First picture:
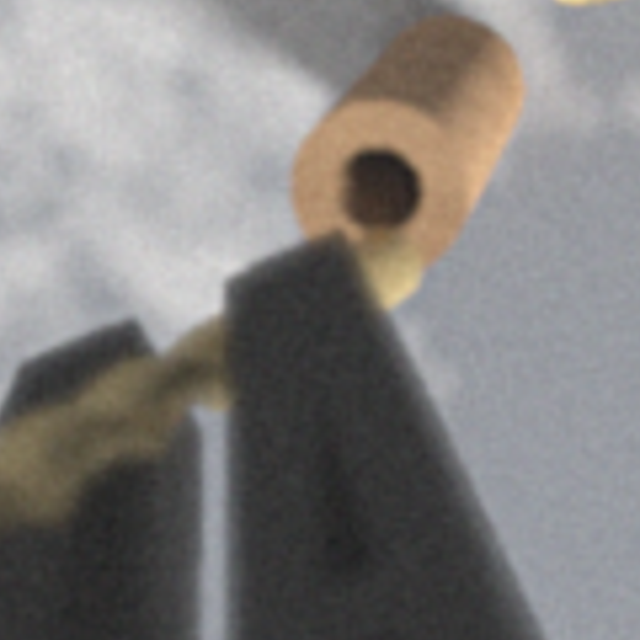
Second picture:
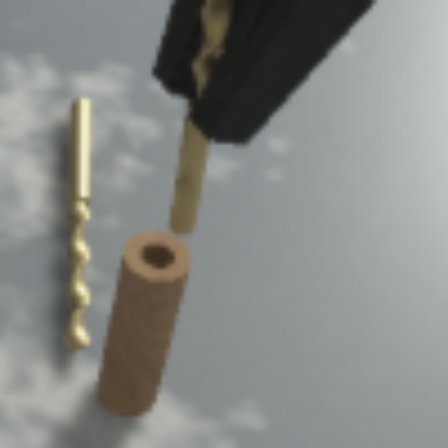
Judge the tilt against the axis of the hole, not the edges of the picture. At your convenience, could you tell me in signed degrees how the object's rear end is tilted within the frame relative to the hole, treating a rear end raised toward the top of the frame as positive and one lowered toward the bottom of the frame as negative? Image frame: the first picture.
+4°
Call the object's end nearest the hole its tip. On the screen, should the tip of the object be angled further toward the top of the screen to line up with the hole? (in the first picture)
Yes
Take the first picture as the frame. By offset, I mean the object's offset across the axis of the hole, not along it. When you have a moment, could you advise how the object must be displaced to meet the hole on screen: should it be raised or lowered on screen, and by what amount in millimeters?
Raised, 2 mm
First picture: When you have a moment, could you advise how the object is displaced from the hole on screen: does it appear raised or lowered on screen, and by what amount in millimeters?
Lowered, 2 mm
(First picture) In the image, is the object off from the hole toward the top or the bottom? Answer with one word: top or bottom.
bottom
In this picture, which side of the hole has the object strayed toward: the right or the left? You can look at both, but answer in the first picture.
It has strayed toward the right.
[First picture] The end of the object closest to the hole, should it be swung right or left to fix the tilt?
It should be swung left.
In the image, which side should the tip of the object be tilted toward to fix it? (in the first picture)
Left
